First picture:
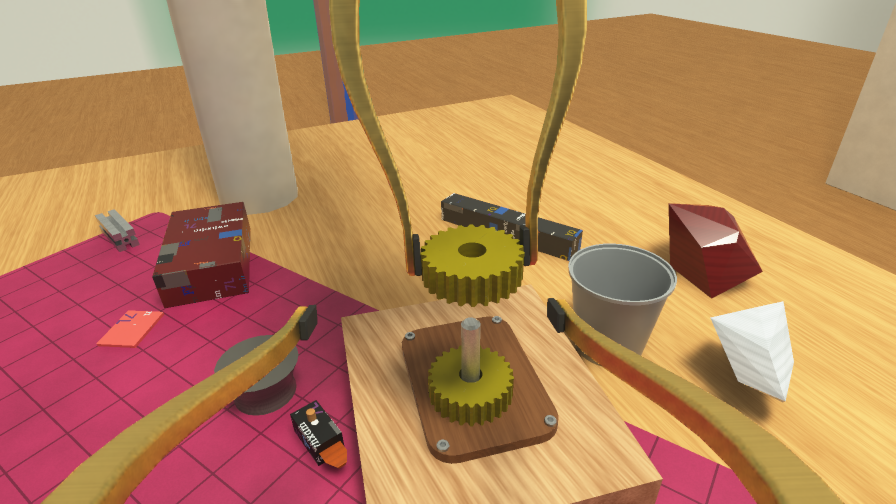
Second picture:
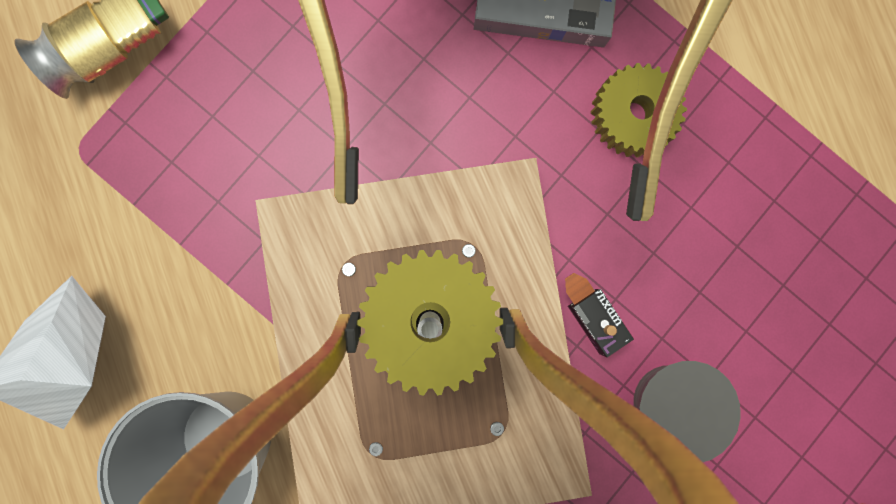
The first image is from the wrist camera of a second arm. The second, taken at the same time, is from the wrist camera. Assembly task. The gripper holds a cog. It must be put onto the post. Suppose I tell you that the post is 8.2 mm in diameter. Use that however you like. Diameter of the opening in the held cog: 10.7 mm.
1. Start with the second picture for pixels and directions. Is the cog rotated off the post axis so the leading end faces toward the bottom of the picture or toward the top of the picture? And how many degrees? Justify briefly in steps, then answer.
Leading end at x=430, y=319
10 mm back along its center line: x=430, y=321
If it were straight, that would be at x=430, y=321
The difference has a component of 0.0 px toward the bottom of the picture
At about 3.72 px/mm, that's 0.0 / 3.72 = 0.0 mm
Its rear end leans asin(0.0 / 10) = 0° that way
Final answer: 0 degrees
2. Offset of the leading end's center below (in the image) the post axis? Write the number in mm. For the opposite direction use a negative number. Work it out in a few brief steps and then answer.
Leading end at x=430, y=319, post at x=429, y=329
Gap along the axis ≈ 26.8 mm
Pushed straight on, it lands at x=430, y=314
Its miss has a component of 15.2 px toward the top of the picture
Scale that way ≈ 3.05 px/mm
Offset = 15.2 / 3.05 = 5.0 mm
Final answer: -5.0
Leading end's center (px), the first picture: x=472, y=276
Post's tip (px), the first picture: x=470, y=321
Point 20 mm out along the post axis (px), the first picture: x=470, y=283
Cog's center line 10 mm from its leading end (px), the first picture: x=472, y=254
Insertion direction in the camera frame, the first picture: [0.02, 0.85, 0.53]
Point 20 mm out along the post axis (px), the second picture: x=429, y=335
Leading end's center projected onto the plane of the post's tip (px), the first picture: x=472, y=329
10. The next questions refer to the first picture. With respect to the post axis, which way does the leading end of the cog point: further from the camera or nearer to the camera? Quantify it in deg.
0 degrees
